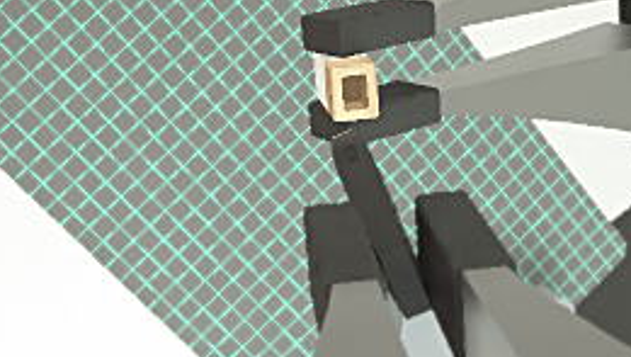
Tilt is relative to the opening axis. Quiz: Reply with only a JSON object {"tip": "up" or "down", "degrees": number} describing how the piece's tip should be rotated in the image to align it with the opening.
{"tip": "down", "degrees": 2}
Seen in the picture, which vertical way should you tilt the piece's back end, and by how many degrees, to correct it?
Up, 2°
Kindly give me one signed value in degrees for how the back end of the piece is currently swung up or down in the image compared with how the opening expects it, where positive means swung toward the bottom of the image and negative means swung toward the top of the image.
+2°
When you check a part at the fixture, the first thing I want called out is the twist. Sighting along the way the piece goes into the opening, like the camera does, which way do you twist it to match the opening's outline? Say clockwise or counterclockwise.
clockwise
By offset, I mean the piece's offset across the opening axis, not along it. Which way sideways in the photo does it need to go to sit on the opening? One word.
right
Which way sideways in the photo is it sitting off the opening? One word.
left
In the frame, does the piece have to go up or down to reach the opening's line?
It has to go up in the frame.
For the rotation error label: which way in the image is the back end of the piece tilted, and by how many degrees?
Left, 3°
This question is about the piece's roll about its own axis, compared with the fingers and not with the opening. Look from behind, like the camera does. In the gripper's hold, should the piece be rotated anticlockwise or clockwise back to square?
It should be rotated clockwise by 18 degrees.
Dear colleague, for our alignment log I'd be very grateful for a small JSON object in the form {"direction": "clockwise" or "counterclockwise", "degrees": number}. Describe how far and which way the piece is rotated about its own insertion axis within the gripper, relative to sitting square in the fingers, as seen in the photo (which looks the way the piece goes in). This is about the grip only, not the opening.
{"direction": "counterclockwise", "degrees": 18}
